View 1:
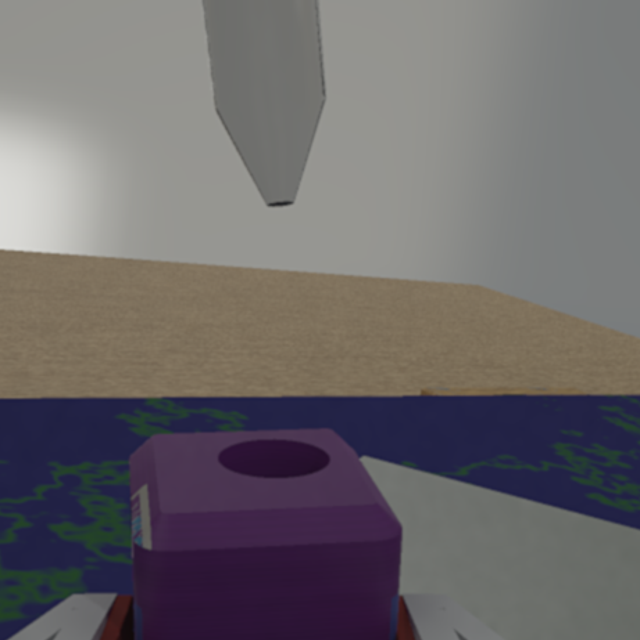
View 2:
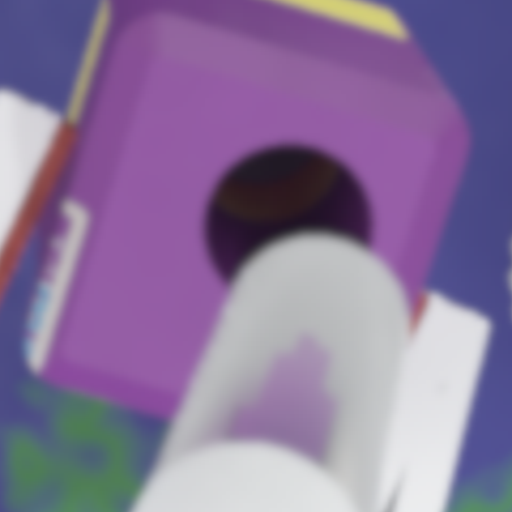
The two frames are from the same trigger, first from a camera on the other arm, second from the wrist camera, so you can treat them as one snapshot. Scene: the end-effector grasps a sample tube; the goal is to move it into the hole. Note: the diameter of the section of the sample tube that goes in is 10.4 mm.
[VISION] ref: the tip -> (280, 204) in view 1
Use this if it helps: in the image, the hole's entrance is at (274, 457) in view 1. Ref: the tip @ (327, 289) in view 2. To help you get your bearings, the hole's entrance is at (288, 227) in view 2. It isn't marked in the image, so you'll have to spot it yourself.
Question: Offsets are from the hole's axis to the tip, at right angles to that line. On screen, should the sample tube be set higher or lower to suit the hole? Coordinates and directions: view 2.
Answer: lower
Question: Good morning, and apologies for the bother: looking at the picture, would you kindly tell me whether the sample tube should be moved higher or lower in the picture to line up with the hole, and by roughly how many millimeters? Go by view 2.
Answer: Lower, by 1.4 mm
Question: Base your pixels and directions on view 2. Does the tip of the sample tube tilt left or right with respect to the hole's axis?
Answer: Right
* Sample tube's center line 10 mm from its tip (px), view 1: (269, 96)
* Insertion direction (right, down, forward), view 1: [-0.02, 0.95, 0.31]
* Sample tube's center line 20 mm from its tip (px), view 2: (301, 375)
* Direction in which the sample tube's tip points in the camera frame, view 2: [0.12, -0.22, 0.97]
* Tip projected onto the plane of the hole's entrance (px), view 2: (302, 206)
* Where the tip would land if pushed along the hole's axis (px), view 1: (276, 452)
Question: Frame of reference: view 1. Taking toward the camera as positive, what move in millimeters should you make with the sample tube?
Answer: 1.7 mm
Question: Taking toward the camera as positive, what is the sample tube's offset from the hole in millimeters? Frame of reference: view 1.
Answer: -1.7 mm
